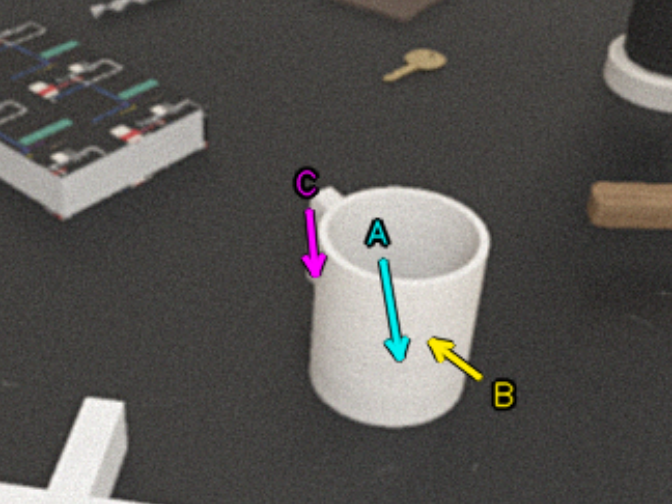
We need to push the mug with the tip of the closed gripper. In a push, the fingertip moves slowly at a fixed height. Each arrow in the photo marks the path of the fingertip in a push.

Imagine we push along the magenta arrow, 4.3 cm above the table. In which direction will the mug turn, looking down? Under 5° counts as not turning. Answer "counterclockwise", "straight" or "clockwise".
counterclockwise

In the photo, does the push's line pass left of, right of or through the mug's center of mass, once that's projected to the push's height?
Left of it

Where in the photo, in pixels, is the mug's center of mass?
(385, 310)

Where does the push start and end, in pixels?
From (309, 211) to (315, 273)
